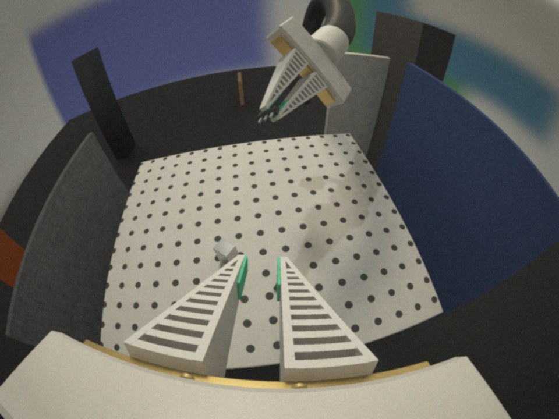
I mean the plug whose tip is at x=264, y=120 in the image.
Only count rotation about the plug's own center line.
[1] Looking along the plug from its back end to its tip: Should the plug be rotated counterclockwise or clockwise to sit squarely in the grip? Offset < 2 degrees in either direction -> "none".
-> Clockwise

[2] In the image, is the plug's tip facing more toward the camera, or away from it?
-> Toward

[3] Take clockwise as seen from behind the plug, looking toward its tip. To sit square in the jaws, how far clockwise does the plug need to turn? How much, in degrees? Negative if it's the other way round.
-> 11.3
